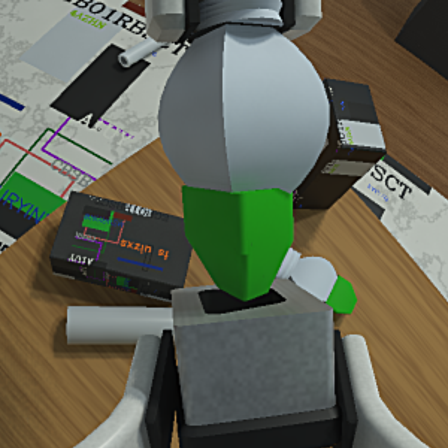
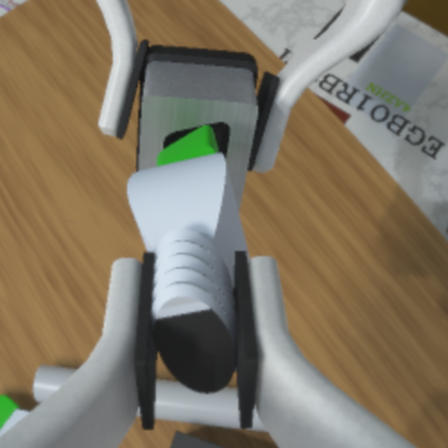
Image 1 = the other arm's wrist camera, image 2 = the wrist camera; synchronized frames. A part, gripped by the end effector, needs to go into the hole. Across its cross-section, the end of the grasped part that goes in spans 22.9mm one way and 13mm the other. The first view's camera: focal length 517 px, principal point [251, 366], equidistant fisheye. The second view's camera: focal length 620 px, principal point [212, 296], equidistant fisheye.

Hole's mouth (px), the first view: [240, 297]
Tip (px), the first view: [244, 290]
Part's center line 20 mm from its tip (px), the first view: [239, 177]
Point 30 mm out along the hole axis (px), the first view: [228, 135]
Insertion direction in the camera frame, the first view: [0.07, 0.95, 0.32]
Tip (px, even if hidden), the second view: [193, 155]
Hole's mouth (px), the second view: [193, 164]
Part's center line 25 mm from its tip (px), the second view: [194, 217]
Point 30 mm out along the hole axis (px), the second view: [193, 254]
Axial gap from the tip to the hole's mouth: 2.0 mm
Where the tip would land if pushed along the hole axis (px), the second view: [193, 150]
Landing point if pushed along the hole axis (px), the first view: [245, 301]
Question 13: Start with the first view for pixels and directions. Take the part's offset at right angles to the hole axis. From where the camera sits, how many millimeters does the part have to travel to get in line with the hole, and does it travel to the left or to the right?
0.8 mm, to the left
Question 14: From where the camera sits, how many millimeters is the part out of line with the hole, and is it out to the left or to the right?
0.8 mm, to the right
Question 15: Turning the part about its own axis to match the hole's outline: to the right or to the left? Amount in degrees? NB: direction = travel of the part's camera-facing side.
19.4° left
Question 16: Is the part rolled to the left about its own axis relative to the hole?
No
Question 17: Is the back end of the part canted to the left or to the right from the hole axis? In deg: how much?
1.3° right
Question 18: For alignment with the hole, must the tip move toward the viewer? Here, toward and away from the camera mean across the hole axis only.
No
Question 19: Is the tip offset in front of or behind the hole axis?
In front
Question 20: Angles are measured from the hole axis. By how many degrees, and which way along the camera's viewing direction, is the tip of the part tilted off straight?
6.7° away from the camera
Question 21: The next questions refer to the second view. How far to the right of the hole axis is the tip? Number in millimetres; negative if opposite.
0.0
